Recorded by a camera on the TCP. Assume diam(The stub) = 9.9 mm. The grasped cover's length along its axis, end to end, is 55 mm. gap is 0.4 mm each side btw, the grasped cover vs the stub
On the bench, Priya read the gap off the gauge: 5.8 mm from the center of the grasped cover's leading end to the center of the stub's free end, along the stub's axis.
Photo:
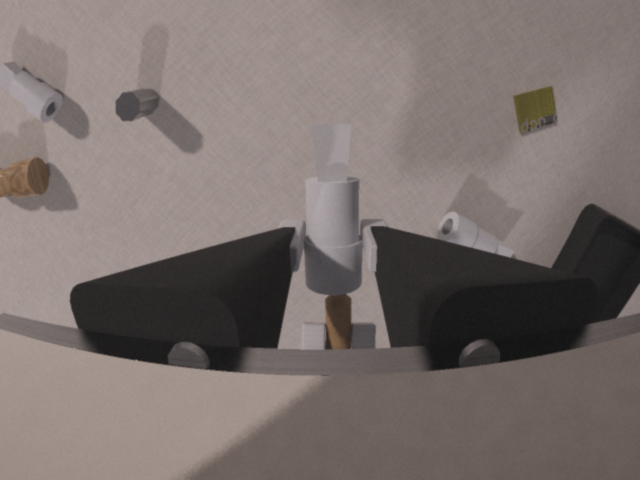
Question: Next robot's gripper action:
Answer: Tilt the grasped cover's back end 3 degrees to the near side, pivoting on its leading end. Move the grasped cover 1.7 mm right and 1.0 mm to the far side. Then slide it straight on.
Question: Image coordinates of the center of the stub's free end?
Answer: [338, 295]
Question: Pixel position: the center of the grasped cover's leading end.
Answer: [333, 282]
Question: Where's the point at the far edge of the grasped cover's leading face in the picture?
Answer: [333, 271]
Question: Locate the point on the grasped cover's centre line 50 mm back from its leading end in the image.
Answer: [331, 139]
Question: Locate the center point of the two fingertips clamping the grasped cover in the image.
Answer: [333, 229]
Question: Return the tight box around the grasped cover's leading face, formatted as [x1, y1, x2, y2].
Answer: [305, 271, 361, 295]
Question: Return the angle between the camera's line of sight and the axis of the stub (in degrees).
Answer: 60 degrees
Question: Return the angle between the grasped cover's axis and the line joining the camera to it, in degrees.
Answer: 65 degrees
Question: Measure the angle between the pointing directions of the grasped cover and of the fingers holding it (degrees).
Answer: 90 degrees
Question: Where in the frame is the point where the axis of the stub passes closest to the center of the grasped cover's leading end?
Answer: [338, 281]
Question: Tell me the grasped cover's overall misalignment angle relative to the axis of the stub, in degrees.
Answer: 3 degrees
